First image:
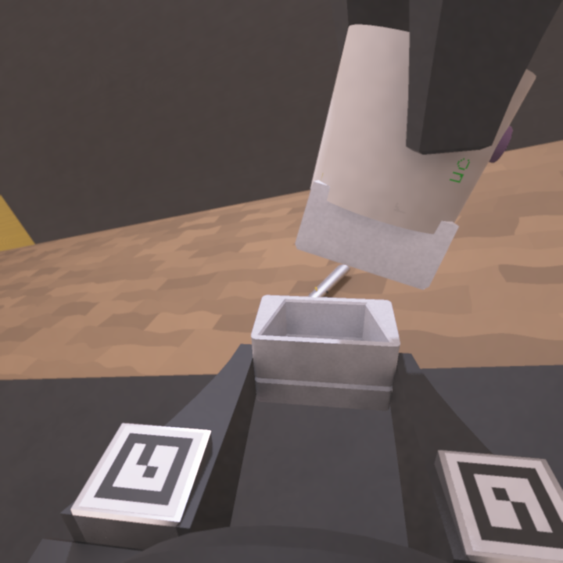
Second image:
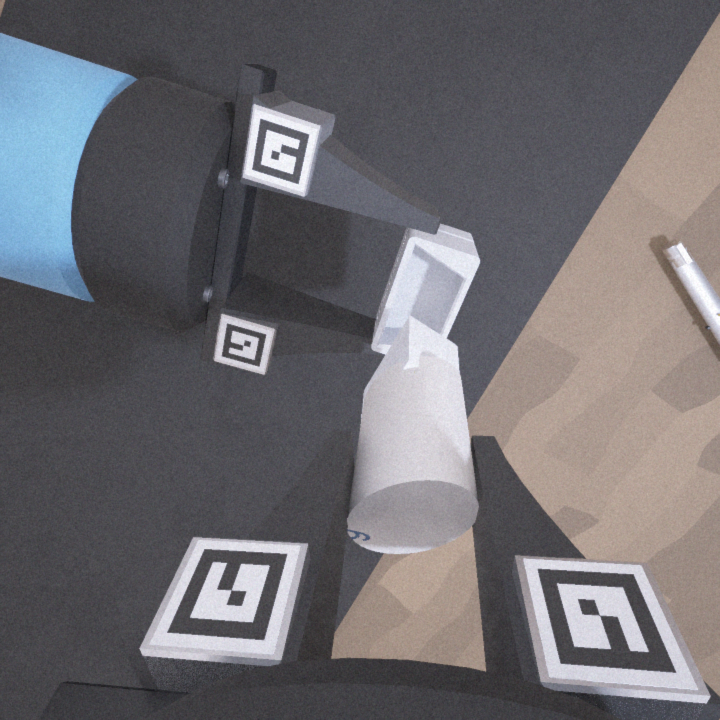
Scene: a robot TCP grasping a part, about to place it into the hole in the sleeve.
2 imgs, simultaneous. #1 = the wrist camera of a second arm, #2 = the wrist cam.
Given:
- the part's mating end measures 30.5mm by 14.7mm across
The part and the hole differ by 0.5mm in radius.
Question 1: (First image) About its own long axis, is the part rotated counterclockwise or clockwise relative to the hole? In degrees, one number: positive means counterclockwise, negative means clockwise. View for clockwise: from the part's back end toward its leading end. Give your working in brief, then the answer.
Across its leading end, its midline runs from [303, 240] to [416, 276]
Matched to the hole, that would run from [303, 242] to [415, 274]
So it's rolled about 5° clockwise
Answer: -5

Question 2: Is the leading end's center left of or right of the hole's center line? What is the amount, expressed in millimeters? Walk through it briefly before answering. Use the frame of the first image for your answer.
Leading end at [359, 258], hole at [324, 318]
Gap along the axis ≈ 18.3 mm
Pushed straight in, it lands at [354, 320]
Its miss has a component of 29.5 px right
Scale that way ≈ 3.84 px/mm
Offset = 29.5 / 3.84 = 7.7 mm
Answer: 7.7 mm right

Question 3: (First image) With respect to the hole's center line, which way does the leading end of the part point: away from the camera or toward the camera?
toward

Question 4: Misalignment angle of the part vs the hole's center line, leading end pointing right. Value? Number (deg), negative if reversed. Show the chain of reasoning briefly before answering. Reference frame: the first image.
Leading end at [359, 258]
20 mm back along its center line: [391, 175]
If it were straight, that would be at [366, 173]
The difference has a component of 25.8 px right
At about 4.84 px/mm, that's 25.8 / 4.84 = 5.3 mm
Its back end leans asin(5.3 / 20) = 15° that way, so its leading end points left
Answer: -15
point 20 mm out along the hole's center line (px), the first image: [327, 250]
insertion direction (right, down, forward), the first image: [0.03, 0.86, 0.51]
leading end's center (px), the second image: [411, 361]
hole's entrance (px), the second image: [422, 306]
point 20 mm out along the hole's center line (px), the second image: [423, 340]
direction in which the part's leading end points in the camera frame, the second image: [0.08, -0.73, 0.68]
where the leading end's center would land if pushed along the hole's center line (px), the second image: [412, 329]

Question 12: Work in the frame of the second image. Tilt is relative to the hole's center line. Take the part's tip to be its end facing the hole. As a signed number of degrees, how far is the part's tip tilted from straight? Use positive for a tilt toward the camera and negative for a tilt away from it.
+17°
